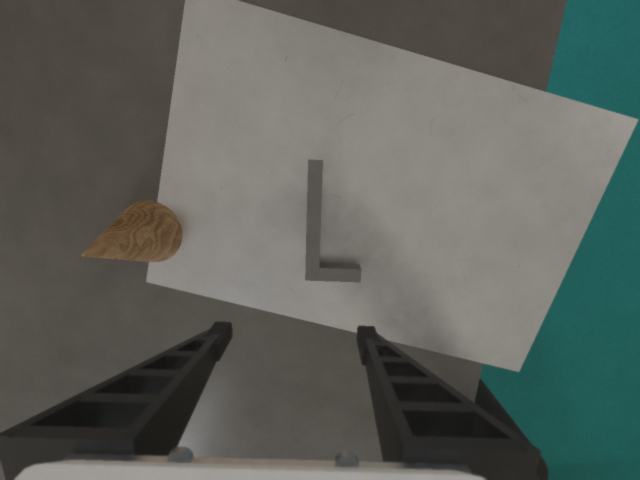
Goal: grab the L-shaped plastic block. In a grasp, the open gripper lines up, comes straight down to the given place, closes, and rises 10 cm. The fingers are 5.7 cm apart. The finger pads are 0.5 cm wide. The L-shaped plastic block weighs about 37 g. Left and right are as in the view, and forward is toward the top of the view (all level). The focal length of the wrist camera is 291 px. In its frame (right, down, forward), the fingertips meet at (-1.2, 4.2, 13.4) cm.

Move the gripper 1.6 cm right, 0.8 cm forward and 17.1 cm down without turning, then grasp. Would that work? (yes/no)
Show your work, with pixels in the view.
Open fingertips: (297, 235) and (353, 237)
Their height above the table: 0.8 cm
Way in: clear.
The fingers overlap it by 1.1 cm from their tips.
Width at the pads: 1.3 cm
Once gripped, the pads press on it head-on.
Weight: about 37 g
Center of mass: (320, 235), 0.8 cm horizontally from the middle of where it's gripped
The pads can hold that.
Answer: yes
